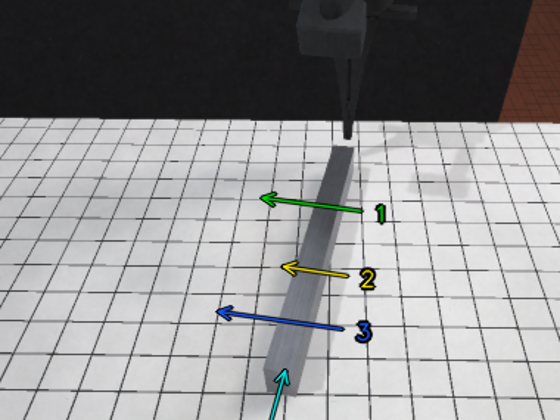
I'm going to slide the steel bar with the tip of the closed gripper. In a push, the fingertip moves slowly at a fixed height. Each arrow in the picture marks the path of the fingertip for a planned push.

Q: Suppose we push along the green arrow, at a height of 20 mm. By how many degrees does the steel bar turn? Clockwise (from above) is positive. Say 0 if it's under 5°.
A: -32

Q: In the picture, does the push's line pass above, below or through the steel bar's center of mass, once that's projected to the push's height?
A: Above it

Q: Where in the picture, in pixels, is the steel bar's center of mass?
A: (318, 249)

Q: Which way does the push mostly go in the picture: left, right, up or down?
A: left

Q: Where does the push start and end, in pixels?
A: From (361, 211) to (262, 198)
